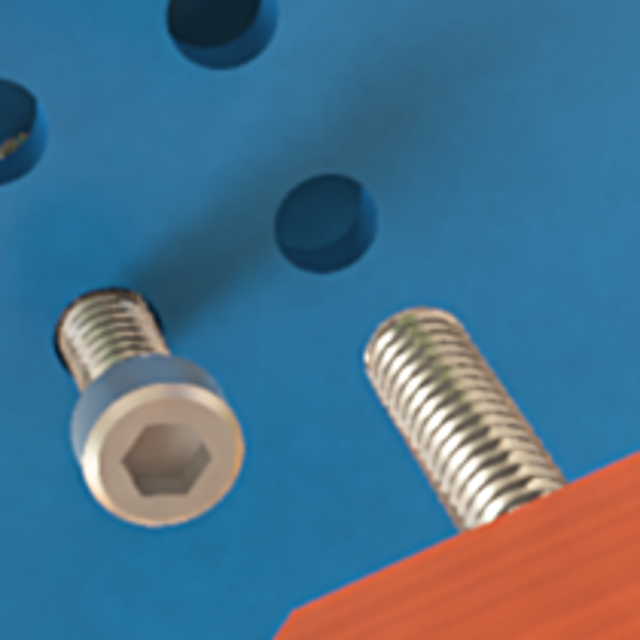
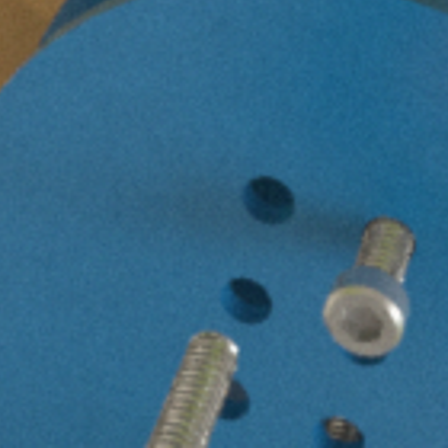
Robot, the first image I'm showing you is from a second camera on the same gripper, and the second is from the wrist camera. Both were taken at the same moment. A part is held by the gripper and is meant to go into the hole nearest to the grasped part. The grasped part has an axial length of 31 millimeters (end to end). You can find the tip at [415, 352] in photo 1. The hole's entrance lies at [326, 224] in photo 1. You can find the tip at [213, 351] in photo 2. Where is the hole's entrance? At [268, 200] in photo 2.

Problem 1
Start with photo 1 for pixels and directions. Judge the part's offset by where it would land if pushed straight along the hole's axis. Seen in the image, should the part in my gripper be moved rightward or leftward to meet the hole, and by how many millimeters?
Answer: Rightward, 1.1 mm
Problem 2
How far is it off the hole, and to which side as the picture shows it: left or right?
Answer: 1.1 mm to the left
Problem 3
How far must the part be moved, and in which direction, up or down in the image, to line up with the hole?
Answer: 2.2 mm down
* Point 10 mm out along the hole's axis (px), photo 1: [393, 320]
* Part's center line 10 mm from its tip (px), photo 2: [180, 437]
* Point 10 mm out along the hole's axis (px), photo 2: [239, 269]
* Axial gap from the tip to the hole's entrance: 17.2 mm
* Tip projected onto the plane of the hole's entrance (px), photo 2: [266, 226]
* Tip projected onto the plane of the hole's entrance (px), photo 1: [296, 180]
